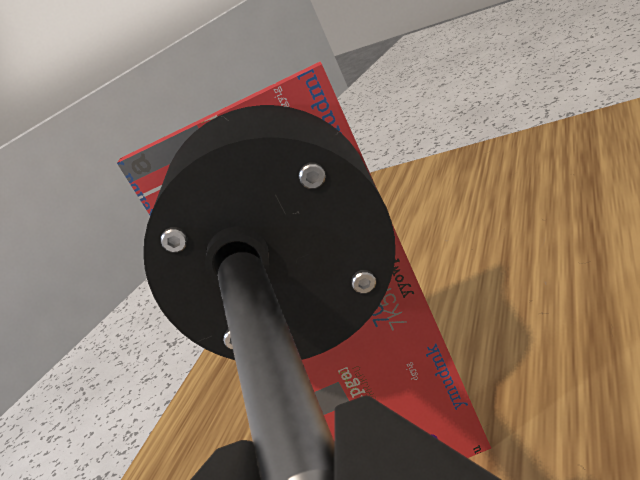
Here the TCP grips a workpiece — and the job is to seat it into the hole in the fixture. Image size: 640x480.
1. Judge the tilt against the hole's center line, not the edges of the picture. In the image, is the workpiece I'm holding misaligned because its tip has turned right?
No

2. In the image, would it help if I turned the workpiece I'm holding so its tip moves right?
Yes

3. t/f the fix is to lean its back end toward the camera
false

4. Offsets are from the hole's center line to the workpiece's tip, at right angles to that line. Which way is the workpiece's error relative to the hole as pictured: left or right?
Right

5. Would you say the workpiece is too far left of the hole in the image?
No
